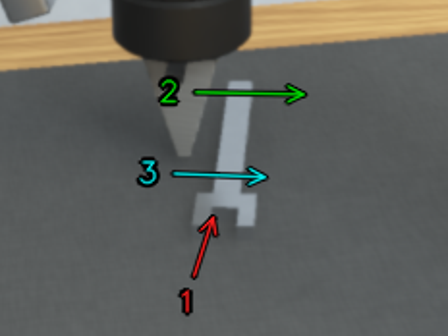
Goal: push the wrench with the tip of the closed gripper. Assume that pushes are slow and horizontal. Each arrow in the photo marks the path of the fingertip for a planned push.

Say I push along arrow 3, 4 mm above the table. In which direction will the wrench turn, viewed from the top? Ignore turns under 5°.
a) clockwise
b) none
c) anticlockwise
c
